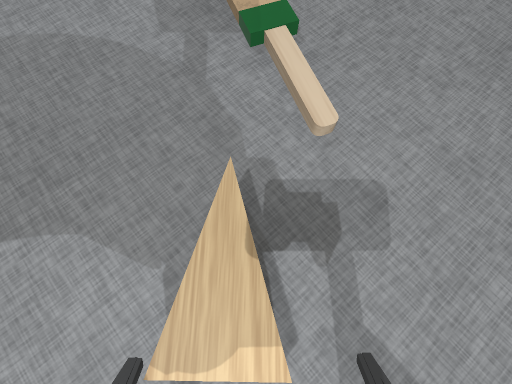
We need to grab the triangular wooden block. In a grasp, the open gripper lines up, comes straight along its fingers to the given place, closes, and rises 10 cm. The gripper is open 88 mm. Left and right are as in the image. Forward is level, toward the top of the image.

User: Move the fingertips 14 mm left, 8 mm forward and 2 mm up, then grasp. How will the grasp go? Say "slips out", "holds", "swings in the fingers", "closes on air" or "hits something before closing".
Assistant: slips out

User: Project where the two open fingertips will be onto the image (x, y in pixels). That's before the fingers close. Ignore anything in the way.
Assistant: (110, 340) and (323, 335)
